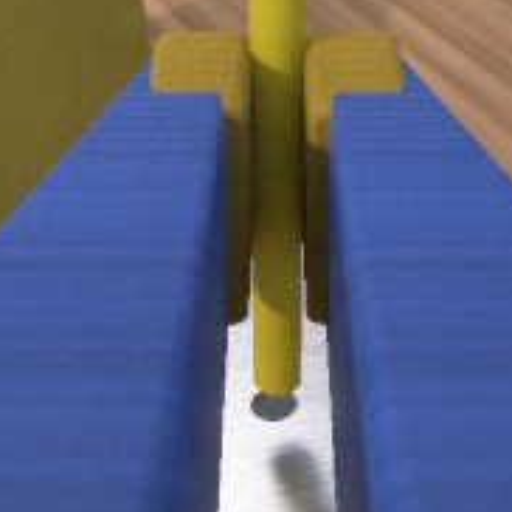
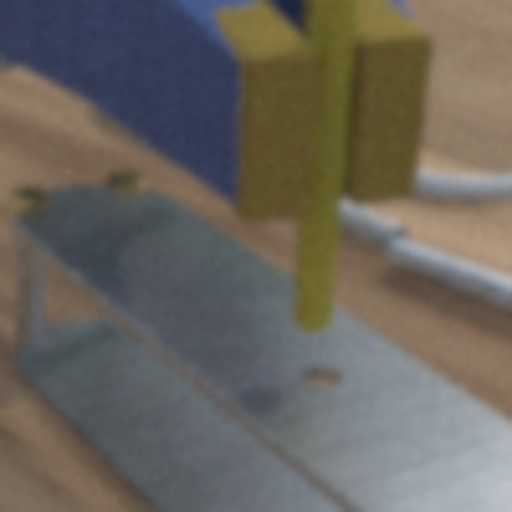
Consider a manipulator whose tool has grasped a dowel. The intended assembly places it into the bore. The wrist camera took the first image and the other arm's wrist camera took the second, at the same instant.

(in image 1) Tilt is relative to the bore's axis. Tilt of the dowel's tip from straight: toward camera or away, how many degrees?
Toward, 6°
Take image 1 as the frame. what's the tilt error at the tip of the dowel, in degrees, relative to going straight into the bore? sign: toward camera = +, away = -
+6°
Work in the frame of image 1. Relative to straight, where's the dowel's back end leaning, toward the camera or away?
It's leaning away from the camera.
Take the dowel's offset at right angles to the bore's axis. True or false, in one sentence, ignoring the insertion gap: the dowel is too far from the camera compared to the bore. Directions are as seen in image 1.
False, it is not too far from the camera.
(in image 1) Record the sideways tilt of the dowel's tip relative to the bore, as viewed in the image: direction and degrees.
Left, 5°
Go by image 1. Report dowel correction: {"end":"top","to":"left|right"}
{"end":"top","to":"left"}
